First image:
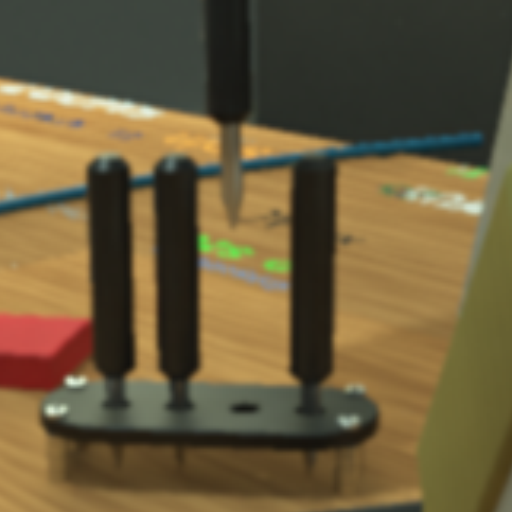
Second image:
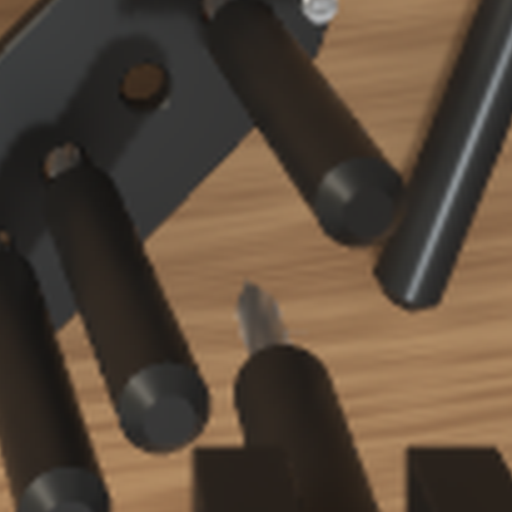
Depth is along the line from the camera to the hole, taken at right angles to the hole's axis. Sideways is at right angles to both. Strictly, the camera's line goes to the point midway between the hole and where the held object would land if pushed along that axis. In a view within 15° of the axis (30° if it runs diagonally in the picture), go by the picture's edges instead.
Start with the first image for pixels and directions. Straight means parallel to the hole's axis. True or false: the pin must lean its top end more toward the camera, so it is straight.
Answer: True
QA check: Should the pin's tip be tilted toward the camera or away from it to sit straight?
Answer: The tip should be tilted 8° away from the camera.
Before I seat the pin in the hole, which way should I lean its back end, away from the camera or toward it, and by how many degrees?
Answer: Toward the camera, by 8 degrees.
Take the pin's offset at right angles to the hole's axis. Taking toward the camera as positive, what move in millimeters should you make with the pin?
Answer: -4 mm
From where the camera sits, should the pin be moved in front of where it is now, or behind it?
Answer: behind
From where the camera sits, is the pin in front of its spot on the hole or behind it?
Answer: in front
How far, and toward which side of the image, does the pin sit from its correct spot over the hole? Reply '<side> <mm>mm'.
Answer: left 2mm
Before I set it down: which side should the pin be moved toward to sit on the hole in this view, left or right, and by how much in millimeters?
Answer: Right, 2 millimeters
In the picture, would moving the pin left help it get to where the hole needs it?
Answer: No
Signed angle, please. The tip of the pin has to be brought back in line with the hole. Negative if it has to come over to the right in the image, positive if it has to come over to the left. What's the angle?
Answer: 2°
